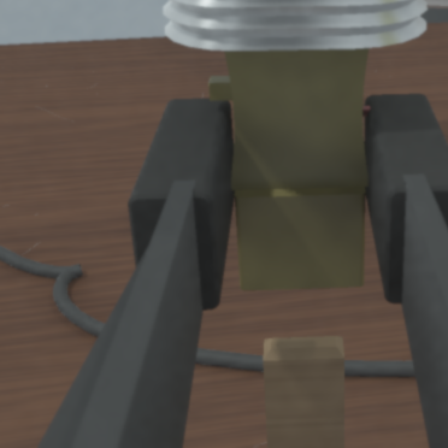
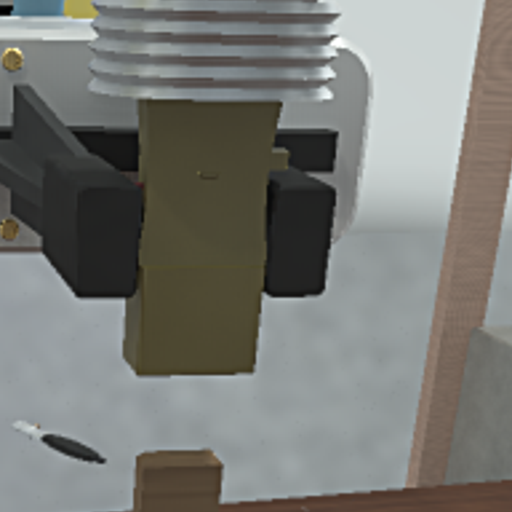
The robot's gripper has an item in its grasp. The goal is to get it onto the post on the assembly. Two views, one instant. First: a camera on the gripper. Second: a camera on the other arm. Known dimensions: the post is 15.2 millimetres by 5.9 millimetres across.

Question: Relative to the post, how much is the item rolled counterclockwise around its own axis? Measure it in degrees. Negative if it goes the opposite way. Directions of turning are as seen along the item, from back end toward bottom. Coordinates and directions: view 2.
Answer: 0

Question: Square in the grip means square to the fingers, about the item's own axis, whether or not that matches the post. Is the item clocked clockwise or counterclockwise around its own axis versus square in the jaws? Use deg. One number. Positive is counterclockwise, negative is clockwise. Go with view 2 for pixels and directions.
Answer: 0

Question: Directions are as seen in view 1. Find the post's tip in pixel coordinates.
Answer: [303, 342]

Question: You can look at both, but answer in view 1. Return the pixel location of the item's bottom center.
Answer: [301, 269]

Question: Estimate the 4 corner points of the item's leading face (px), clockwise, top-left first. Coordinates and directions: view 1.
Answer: [243, 251], [358, 248], [364, 288], [239, 292]

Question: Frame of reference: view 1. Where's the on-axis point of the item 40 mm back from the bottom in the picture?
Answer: [297, 59]

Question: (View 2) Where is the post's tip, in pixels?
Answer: [180, 453]

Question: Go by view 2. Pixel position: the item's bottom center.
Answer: [187, 365]

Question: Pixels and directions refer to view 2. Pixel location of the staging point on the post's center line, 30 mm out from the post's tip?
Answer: [193, 290]

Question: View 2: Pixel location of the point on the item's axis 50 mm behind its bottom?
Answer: [212, 64]

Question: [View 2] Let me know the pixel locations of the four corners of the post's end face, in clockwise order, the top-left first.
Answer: [146, 451], [209, 449], [214, 454], [150, 456]

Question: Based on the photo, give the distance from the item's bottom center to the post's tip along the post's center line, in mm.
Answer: 16.5 mm

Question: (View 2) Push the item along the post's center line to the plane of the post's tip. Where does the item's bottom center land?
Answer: [180, 453]

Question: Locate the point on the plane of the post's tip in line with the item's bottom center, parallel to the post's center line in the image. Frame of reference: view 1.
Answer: [303, 342]
